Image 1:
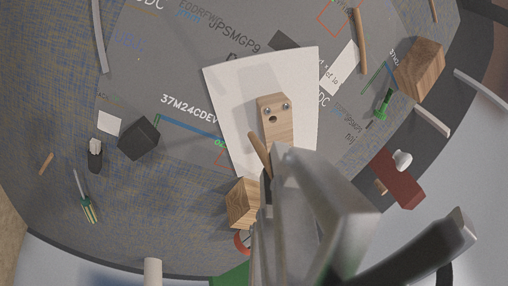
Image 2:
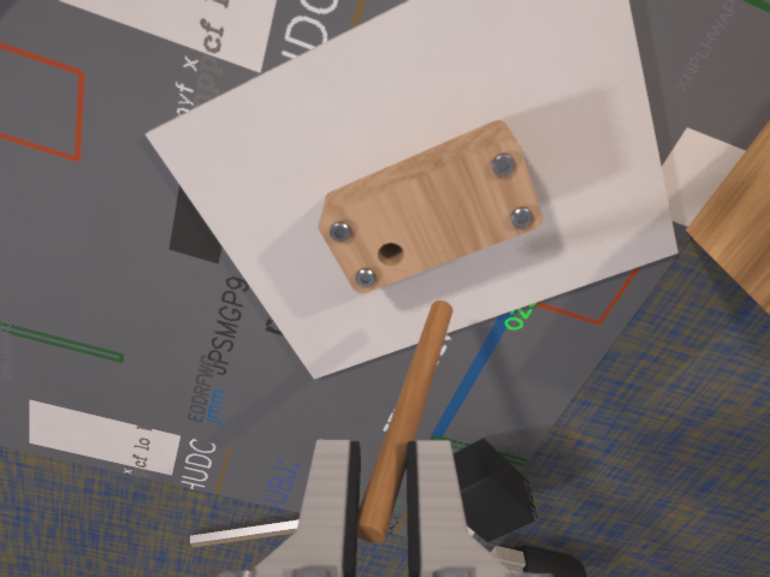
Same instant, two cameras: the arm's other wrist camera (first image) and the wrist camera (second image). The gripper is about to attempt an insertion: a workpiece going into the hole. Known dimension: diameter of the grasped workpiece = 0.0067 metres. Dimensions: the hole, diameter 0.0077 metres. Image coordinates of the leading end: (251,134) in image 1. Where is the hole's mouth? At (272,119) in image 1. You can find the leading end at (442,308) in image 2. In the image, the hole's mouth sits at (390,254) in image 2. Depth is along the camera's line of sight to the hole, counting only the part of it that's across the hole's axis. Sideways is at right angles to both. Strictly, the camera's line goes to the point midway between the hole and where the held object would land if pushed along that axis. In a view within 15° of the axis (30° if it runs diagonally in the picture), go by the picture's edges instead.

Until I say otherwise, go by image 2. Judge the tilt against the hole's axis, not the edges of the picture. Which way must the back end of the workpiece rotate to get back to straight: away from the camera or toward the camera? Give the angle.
Toward the camera, 3°
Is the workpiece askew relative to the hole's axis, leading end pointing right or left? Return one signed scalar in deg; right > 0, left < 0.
16
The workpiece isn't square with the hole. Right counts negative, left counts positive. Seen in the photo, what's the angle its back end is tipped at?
16°
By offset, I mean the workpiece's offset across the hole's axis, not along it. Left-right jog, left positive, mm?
14.0 mm
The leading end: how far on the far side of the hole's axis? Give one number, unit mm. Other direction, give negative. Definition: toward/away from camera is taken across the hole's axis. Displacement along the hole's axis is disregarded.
18.1
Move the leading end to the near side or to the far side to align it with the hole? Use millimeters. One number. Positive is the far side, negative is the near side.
-18.1
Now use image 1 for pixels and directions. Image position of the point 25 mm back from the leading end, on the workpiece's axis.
(257,145)
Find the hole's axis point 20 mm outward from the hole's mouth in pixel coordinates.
(280,132)
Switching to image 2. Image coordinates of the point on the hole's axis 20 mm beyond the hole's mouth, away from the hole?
(390,291)
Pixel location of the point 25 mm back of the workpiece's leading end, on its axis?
(423,365)
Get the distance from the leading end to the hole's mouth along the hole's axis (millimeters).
3.3
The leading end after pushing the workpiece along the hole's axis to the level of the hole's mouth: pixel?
(441,302)
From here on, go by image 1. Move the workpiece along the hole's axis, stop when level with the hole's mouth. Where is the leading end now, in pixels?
(250,132)
